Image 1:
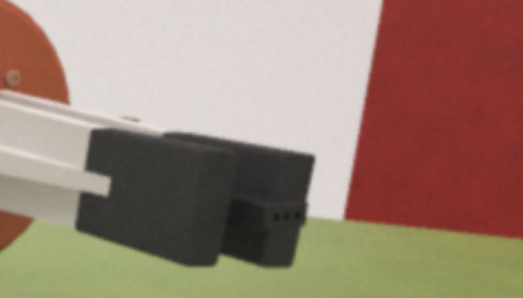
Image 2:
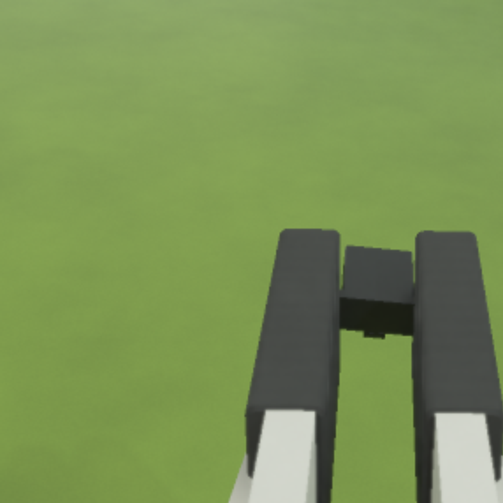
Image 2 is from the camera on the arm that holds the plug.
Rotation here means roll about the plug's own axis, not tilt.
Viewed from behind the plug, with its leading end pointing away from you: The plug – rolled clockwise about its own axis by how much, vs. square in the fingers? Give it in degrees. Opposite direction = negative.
5.4
